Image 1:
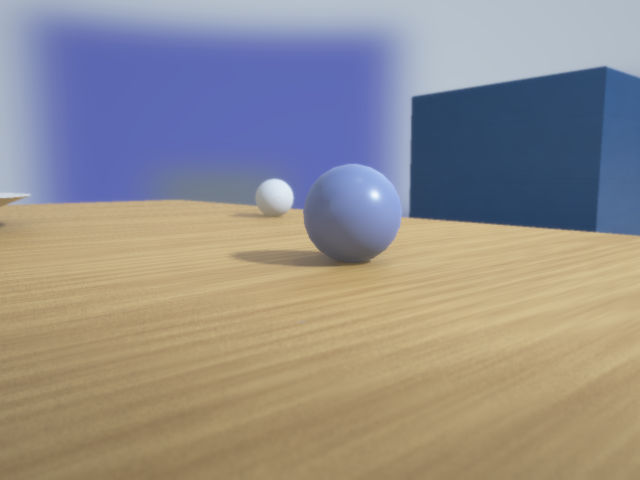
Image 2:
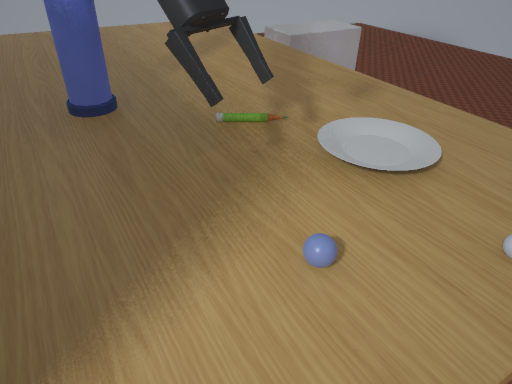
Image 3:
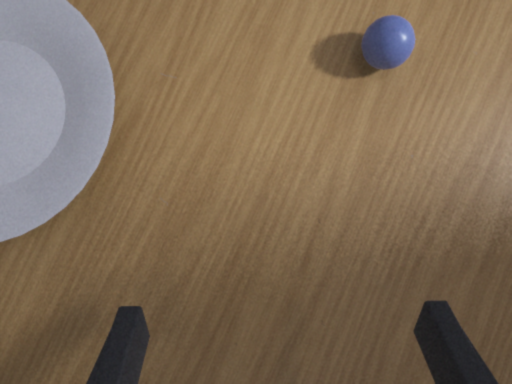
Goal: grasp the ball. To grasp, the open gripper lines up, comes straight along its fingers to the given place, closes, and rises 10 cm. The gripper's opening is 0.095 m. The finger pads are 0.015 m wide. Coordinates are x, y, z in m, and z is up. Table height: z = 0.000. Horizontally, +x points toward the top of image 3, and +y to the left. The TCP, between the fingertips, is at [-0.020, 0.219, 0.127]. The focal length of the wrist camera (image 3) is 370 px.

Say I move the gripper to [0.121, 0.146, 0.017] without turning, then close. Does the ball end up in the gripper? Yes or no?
No

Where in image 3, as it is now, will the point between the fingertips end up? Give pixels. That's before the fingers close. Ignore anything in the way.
[375, 68]

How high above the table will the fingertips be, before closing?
0.017 m
